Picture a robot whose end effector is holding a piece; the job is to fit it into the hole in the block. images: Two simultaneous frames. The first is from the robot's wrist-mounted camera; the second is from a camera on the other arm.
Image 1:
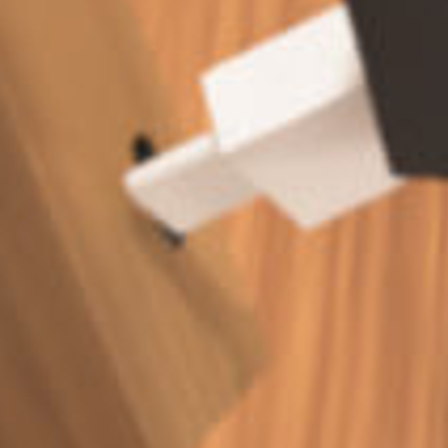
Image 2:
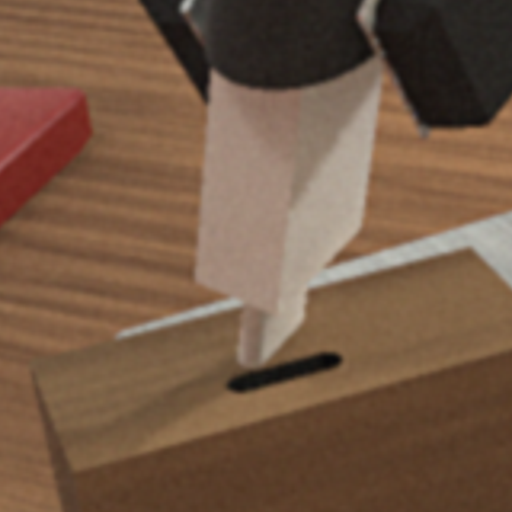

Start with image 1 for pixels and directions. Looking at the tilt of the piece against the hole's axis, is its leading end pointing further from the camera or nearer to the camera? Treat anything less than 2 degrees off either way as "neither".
Nearer
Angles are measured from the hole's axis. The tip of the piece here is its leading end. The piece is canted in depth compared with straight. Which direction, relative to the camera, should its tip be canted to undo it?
Away from the camera
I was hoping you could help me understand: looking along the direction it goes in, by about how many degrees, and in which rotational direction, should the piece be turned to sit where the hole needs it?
43.6° clockwise
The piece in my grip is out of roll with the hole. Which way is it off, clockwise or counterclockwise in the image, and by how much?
Counterclockwise, by 43.6°.
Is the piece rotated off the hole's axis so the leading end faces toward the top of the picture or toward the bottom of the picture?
Down
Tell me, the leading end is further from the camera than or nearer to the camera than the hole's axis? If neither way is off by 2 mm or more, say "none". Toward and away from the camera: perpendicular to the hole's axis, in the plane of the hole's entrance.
Nearer
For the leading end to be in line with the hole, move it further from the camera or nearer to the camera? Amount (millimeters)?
Further, 3.9 mm
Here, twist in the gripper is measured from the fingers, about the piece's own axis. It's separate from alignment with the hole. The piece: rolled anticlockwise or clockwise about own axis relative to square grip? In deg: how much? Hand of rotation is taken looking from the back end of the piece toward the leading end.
0.0 degrees
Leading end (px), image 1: (153, 205)
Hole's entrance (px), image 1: (159, 191)
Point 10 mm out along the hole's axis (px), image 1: (250, 169)
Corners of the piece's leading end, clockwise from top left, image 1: (124, 172), (176, 216), (181, 236), (128, 193)
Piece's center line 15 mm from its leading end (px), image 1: (298, 133)
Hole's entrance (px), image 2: (285, 372)
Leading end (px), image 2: (270, 339)
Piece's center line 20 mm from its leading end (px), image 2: (289, 172)
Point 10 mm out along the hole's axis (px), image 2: (269, 278)
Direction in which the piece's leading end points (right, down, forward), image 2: [-0.17, 0.79, 0.59]
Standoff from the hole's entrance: 1.6 mm
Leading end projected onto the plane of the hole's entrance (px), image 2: (273, 354)
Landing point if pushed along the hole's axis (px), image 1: (138, 208)
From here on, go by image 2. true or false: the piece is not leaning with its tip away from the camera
false
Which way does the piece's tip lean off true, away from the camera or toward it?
Away
